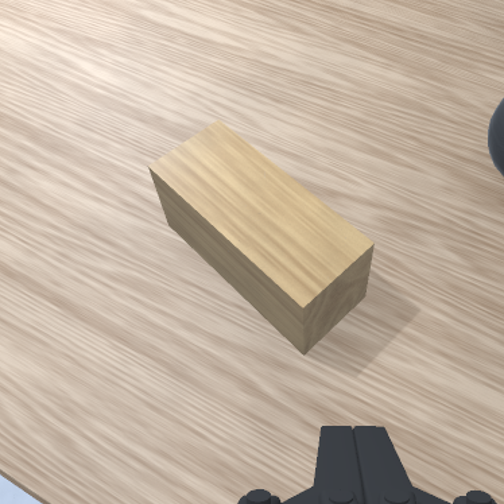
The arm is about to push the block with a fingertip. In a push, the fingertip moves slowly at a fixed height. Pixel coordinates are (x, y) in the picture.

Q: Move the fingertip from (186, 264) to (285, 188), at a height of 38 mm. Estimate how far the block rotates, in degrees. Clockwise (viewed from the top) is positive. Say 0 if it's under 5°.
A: 33

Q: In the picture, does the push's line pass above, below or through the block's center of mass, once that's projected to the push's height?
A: Above it

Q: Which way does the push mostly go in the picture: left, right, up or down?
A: right
